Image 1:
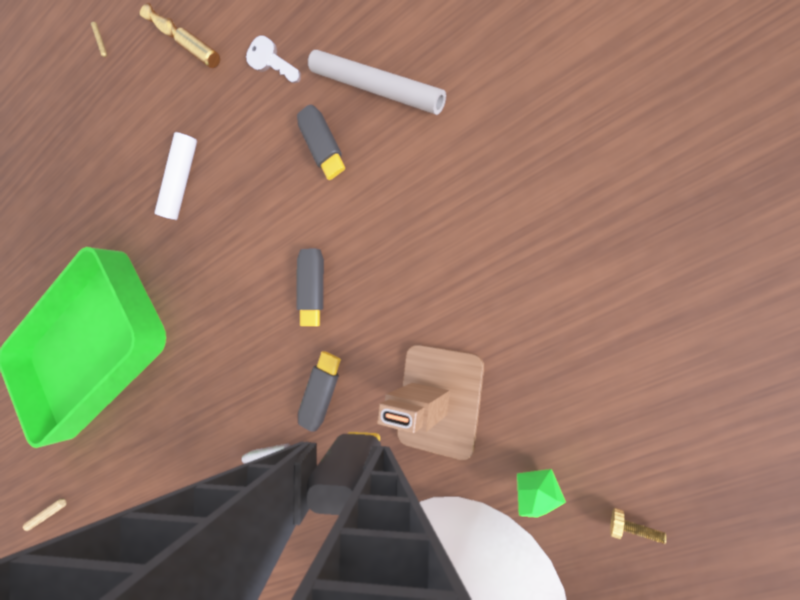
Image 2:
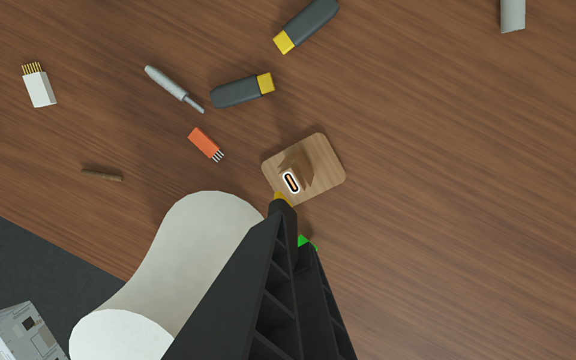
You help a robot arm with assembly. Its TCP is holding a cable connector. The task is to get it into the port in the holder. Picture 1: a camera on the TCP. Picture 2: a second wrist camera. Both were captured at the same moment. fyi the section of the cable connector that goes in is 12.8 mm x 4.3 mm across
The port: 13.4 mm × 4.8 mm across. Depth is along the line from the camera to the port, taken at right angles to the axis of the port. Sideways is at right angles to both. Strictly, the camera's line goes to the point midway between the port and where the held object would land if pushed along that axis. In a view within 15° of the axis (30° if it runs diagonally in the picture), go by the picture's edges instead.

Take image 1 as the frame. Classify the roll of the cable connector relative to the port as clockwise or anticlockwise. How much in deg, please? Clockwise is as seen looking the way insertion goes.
Anticlockwise, 5.4°
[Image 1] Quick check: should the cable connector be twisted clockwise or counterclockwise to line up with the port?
clockwise
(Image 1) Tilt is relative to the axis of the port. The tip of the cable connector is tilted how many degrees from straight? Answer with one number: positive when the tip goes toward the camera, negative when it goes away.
-12.9°
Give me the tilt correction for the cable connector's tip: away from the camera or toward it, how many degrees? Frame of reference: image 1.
Toward the camera, 12.9°
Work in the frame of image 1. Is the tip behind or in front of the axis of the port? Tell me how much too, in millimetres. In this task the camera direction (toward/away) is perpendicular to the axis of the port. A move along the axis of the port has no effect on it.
In front, 0.1 mm
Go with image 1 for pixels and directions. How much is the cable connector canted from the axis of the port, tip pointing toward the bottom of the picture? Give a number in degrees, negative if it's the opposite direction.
-11.5
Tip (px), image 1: (363, 437)
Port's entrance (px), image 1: (396, 418)
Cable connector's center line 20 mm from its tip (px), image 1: (351, 459)
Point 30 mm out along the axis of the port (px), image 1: (365, 437)
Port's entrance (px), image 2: (291, 182)
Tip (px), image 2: (283, 199)
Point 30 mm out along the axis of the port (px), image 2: (283, 198)
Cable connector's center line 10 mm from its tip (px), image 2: (282, 210)
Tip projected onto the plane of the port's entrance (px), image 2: (291, 182)
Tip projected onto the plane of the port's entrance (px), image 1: (396, 418)
